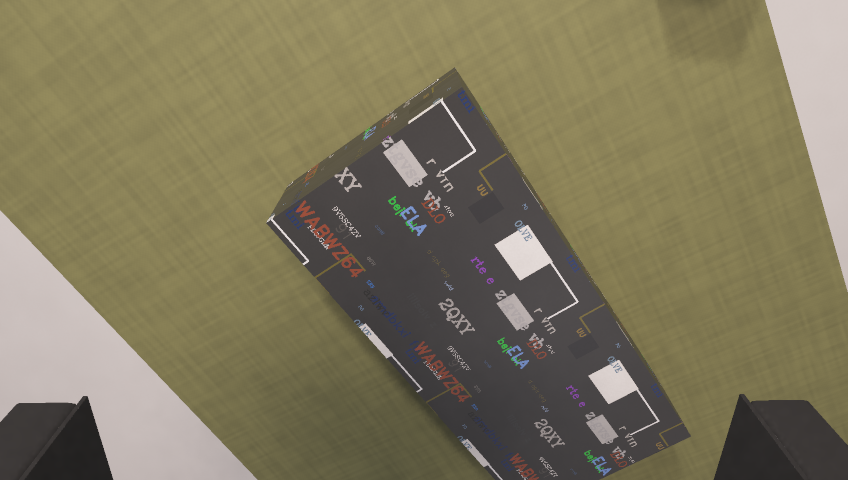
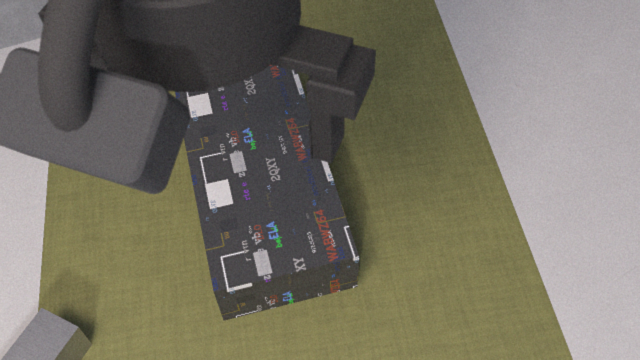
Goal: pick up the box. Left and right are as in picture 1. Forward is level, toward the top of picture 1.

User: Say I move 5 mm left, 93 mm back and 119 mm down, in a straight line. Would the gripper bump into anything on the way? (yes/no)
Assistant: no
